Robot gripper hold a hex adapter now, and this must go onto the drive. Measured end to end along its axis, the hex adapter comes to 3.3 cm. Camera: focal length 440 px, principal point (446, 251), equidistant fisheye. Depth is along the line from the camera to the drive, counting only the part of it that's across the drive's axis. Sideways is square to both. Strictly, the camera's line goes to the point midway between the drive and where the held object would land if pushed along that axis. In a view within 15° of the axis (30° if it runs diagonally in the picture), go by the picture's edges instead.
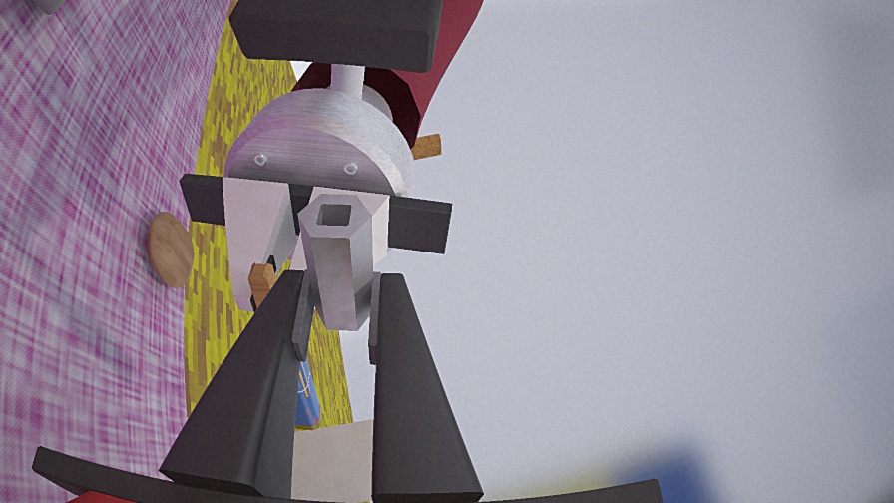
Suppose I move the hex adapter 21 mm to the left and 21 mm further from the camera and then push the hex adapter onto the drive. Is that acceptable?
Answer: Yes. It's already straight, so go ahead.
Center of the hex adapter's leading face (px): (344, 309)
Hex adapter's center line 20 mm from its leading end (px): (338, 256)
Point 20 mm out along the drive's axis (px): (246, 215)
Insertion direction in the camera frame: [-0.12, 0.70, 0.70]
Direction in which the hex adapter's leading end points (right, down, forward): [-0.10, 0.70, 0.71]
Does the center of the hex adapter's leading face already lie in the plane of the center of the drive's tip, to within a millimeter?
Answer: Yes
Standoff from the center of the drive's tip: 0 mm
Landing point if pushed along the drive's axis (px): (344, 310)
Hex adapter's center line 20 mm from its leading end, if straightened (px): (340, 256)
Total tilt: 1 deg
